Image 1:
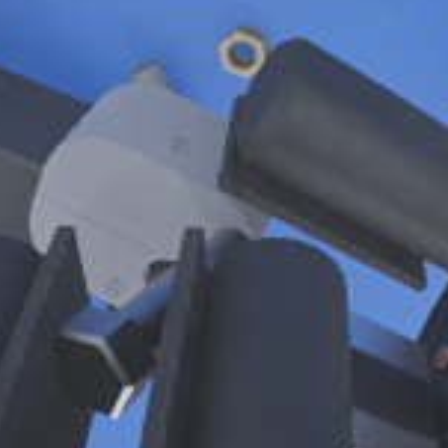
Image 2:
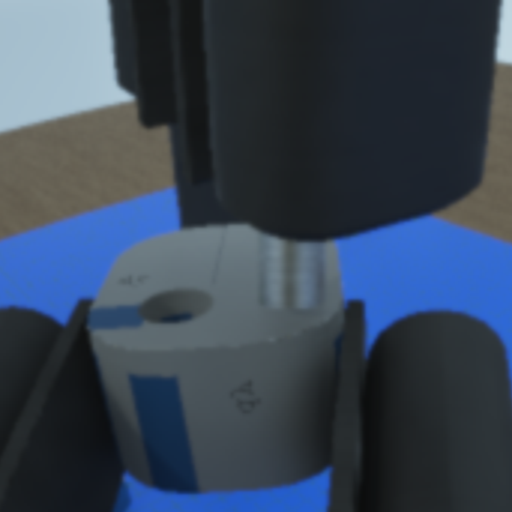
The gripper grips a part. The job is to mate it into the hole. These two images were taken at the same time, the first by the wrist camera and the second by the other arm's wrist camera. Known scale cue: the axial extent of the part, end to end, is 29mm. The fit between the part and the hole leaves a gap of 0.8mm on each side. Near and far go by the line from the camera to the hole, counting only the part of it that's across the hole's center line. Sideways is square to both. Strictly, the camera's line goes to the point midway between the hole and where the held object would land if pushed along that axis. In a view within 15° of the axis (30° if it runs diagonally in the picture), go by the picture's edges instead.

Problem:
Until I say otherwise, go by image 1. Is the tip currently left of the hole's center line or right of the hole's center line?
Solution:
right

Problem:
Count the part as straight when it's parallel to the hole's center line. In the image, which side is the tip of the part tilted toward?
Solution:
Right

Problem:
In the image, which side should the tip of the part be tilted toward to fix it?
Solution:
Left

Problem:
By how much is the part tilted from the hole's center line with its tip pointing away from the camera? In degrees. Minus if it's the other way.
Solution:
+5

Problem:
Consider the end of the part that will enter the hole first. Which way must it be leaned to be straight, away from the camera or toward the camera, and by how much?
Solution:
Toward the camera, 5°

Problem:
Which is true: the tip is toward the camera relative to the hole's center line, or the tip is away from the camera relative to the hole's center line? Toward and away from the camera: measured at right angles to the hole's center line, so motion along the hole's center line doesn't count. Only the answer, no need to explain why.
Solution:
toward

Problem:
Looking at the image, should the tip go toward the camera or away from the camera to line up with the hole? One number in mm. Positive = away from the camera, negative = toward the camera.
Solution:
+11.0
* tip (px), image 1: (233, 249)
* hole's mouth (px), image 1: (170, 282)
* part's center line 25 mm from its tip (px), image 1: (112, 352)
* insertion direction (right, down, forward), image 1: [0.17, -0.59, 0.79]
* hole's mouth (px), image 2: (175, 305)
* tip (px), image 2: (291, 302)
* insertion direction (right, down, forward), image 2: [0.01, 0.88, 0.47]
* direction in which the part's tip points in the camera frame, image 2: [-0.02, 0.98, 0.20]
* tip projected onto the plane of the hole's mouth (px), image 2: (293, 321)
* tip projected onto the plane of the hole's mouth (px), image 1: (237, 240)

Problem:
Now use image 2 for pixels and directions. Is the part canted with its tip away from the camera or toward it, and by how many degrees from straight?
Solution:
Tip toward the camera, 15°

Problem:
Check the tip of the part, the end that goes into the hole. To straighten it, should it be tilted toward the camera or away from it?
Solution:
Away from it
